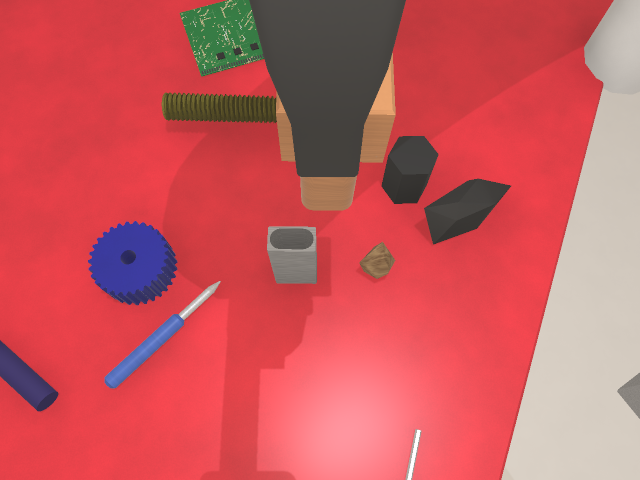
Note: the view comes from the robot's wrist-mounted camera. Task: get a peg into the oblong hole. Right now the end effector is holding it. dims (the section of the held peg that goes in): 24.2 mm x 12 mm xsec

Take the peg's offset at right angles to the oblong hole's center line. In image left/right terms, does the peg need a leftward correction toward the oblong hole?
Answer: Yes
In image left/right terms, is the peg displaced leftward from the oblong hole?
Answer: No
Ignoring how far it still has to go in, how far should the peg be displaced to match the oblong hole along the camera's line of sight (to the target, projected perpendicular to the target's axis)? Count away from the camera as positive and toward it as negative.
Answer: +3.0 mm
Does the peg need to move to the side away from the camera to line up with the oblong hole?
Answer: Yes
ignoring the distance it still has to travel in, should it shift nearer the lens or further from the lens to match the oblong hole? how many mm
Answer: further from the lens, 3.0 mm
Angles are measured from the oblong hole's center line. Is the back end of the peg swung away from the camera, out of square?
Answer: No
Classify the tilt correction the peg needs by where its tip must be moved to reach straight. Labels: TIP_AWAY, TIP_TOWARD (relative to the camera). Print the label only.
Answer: TIP_TOWARD
